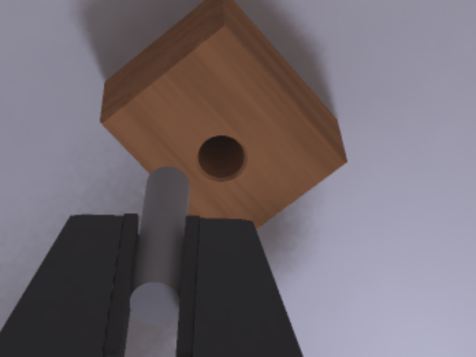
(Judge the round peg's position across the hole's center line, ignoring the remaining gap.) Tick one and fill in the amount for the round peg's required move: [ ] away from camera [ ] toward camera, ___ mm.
Away from camera, 4.6 mm
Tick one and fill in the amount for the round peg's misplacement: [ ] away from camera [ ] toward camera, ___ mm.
Toward camera, 4.6 mm
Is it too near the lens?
Yes
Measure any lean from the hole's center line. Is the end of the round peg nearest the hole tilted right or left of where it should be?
right
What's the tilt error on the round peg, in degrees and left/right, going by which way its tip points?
2° right
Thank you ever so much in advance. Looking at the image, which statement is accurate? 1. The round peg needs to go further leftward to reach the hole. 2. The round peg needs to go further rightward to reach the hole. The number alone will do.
2
